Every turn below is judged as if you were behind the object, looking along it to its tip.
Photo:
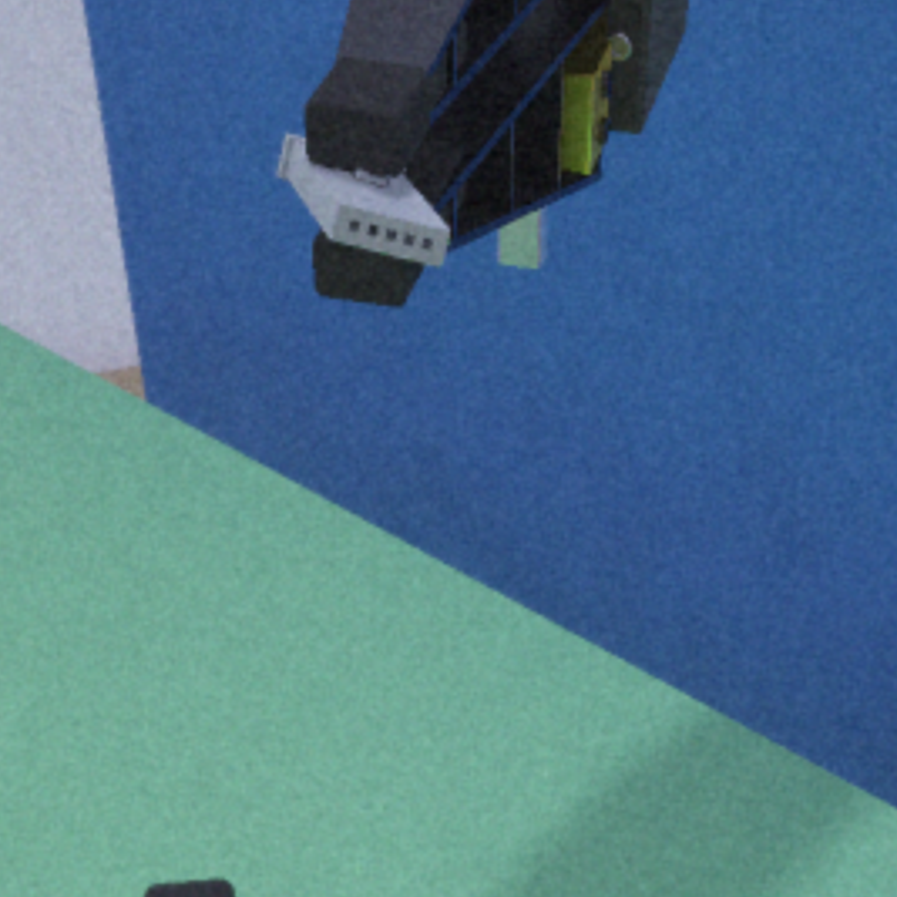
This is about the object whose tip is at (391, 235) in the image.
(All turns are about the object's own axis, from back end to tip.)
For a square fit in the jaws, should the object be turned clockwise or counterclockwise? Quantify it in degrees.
19° clockwise
